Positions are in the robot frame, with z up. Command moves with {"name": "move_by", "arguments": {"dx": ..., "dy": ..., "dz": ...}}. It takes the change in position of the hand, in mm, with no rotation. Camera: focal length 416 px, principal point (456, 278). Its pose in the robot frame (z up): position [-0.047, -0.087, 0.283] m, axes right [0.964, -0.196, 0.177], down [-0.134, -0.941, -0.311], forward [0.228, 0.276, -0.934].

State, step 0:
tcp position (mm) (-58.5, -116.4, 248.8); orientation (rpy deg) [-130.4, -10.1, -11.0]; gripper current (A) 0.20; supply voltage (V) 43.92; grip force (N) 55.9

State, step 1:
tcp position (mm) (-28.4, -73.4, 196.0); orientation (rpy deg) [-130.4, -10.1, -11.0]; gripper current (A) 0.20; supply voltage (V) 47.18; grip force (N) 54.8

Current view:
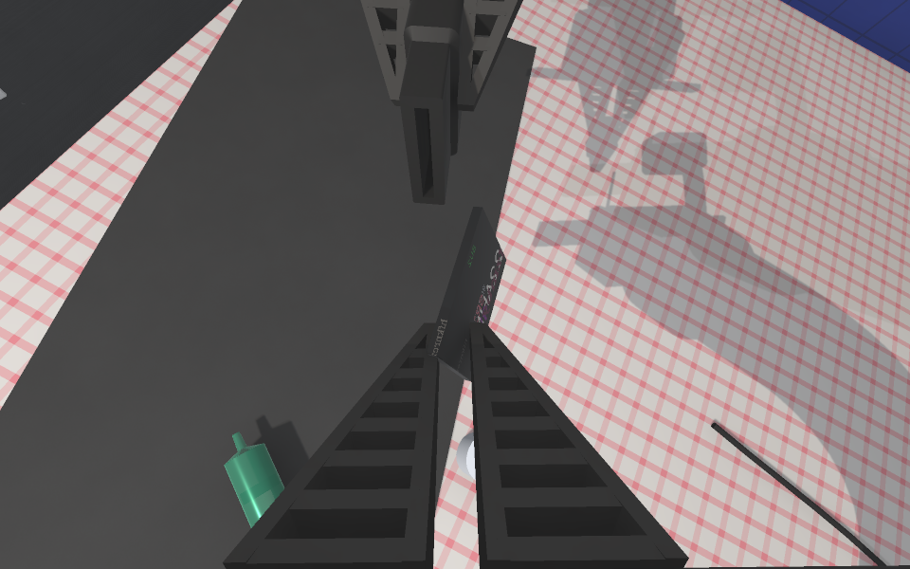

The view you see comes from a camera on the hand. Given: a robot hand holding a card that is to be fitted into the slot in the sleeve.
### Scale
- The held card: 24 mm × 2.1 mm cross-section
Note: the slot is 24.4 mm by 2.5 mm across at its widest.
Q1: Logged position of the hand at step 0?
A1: (-58.5, -116.4, 248.8)
